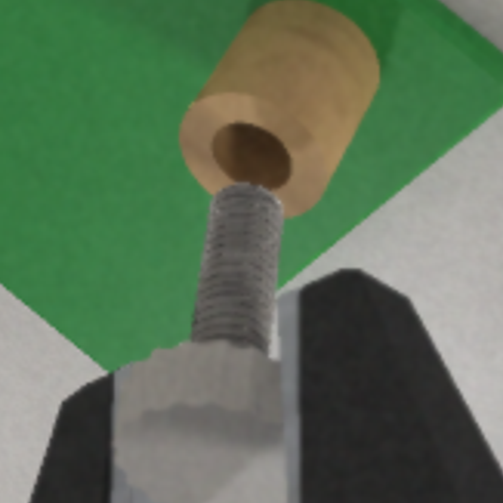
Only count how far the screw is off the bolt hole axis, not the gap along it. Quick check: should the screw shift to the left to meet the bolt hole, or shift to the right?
It should shift to the left.
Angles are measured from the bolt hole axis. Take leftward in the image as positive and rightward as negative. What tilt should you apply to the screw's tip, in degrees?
-17°
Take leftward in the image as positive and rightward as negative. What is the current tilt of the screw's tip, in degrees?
17°
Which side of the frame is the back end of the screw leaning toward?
Right
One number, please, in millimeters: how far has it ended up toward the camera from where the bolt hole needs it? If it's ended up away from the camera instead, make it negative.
-1 mm
